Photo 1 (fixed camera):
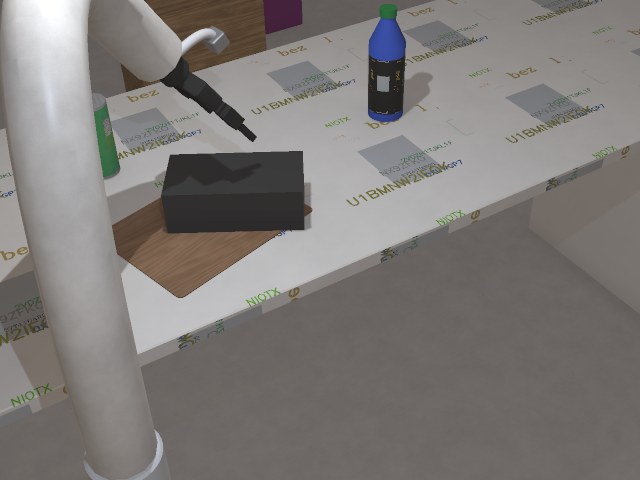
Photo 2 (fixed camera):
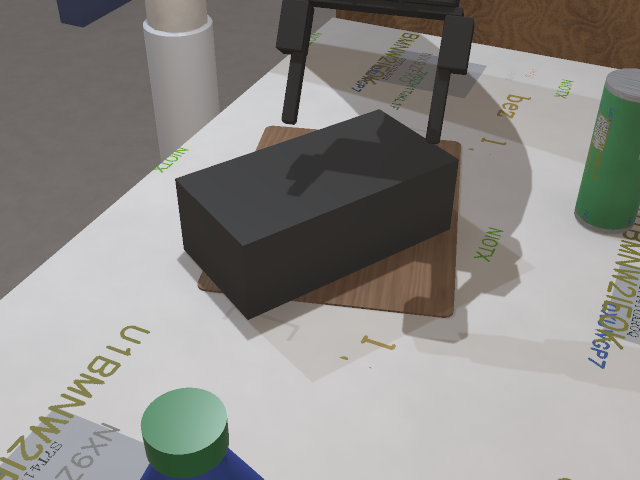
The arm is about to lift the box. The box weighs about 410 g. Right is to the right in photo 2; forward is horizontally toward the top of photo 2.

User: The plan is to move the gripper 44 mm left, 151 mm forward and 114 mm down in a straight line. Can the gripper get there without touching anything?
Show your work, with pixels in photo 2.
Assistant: Path of the gripper's tip: (359, 133) to (304, 158)
Height above the table: 128 mm to 14 mm
After 91 mm, a finger hits the box at (397, 156).
Answer: No.
